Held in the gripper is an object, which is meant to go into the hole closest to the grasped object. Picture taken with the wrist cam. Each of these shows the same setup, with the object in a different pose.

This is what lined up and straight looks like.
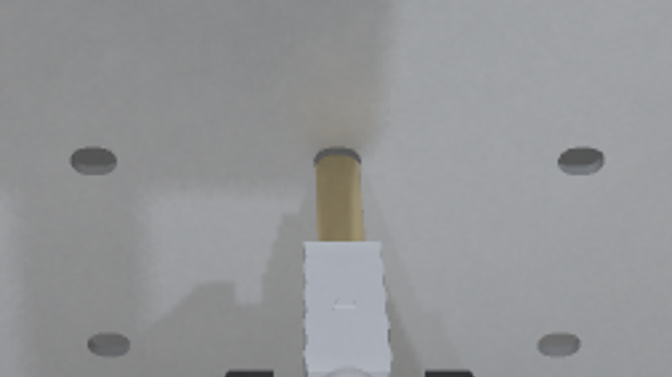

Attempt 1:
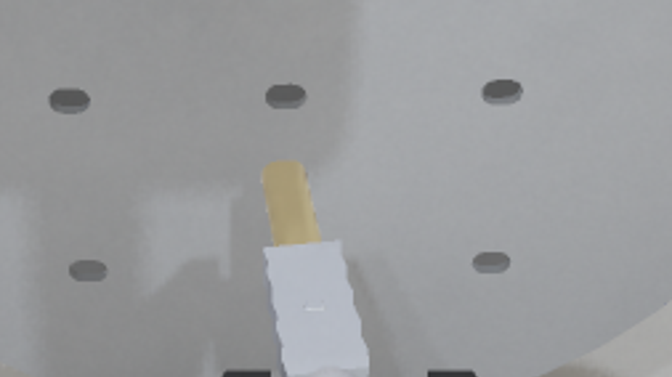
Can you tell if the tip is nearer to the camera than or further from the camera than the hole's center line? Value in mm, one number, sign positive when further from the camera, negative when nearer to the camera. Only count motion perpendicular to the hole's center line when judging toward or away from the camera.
-3.4
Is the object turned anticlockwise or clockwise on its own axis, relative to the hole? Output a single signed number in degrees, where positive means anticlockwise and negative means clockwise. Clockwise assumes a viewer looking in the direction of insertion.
-1
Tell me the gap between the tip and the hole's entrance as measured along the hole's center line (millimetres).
19.2

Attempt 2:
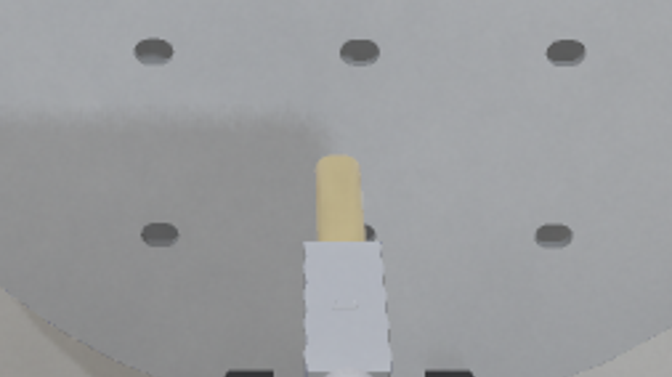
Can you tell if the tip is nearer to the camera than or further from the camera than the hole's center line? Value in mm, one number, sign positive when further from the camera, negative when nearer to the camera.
+0.6
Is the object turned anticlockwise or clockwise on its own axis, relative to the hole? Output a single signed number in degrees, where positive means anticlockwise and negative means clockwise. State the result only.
0
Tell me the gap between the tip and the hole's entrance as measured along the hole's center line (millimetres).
28.1

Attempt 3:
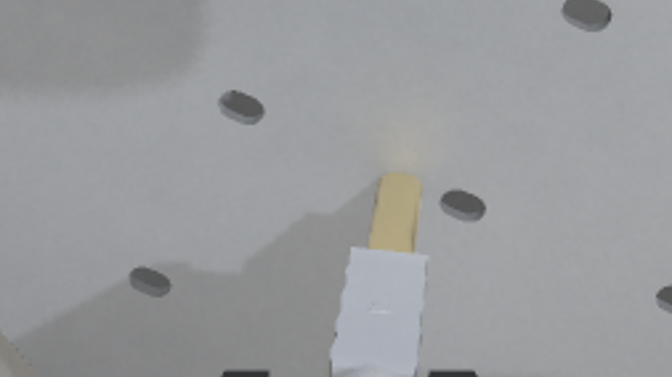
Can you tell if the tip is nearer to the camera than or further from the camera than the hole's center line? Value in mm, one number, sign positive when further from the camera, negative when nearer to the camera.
-2.6
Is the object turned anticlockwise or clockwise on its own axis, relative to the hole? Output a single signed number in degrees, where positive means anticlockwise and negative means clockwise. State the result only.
+24
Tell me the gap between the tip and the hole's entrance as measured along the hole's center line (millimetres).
0.3
